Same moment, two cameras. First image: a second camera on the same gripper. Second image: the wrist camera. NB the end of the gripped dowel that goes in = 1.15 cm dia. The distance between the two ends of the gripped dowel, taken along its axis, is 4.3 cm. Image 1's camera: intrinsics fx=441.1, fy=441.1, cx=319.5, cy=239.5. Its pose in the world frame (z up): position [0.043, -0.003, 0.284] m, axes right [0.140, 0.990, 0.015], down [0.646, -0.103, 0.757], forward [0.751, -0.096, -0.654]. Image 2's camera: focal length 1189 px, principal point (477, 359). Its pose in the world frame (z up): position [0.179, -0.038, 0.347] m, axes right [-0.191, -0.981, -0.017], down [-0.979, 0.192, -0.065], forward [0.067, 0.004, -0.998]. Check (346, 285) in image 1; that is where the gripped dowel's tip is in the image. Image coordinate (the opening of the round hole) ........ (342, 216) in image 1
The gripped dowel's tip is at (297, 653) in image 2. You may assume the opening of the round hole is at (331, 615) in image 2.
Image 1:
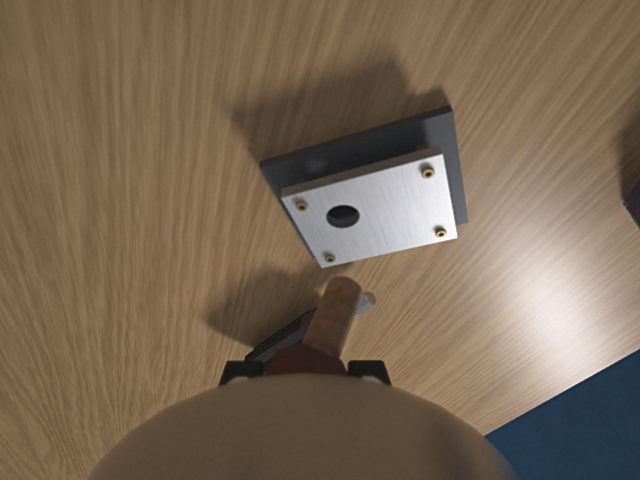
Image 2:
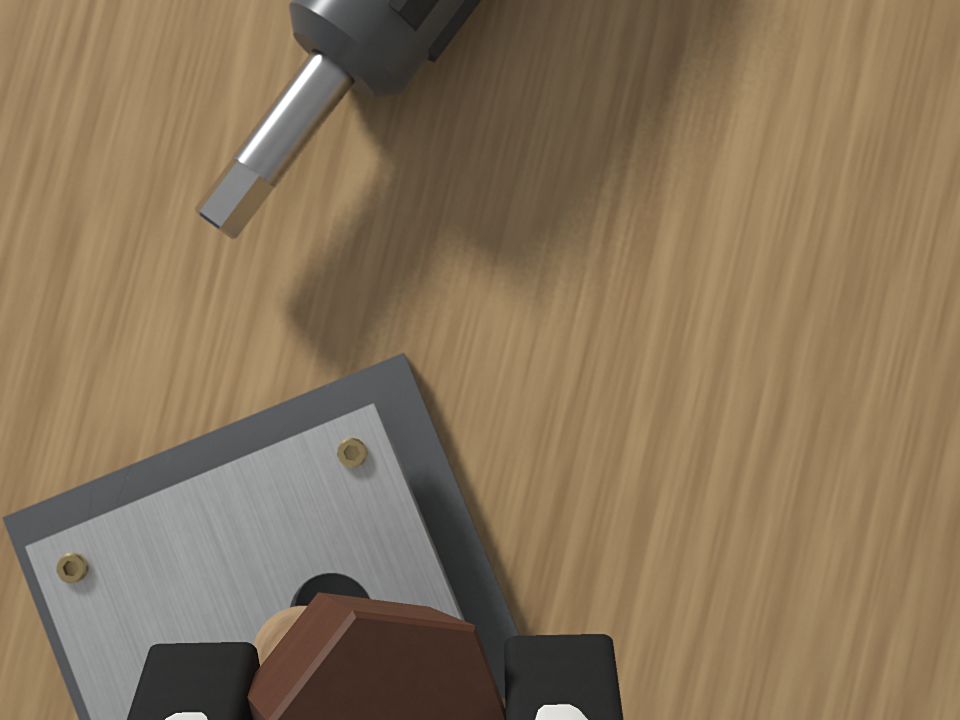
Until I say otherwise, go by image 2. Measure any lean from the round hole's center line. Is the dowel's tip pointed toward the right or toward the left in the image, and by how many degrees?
Toward the left, 21°
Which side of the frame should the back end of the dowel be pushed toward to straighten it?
Left
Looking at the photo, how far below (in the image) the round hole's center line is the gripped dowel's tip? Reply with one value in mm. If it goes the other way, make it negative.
0
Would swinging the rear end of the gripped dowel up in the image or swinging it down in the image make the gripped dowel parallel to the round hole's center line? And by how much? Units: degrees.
Down, 1°
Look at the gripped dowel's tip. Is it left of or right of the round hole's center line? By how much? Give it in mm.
0 mm
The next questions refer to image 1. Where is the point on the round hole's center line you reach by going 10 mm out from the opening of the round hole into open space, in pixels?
(344, 237)
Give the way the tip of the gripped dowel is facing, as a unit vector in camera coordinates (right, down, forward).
[0.34, -0.70, 0.62]
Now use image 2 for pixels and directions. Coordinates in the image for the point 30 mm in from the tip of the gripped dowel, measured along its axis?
(360, 704)
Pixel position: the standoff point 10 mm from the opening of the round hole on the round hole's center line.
(321, 626)
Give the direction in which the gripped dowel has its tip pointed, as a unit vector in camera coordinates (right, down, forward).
[-0.34, 0.07, 0.94]
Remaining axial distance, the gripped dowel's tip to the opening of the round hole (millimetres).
30 mm
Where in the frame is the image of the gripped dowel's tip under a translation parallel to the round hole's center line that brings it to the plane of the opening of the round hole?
(332, 615)
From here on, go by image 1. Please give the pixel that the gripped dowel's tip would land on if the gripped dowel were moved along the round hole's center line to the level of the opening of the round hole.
(342, 216)
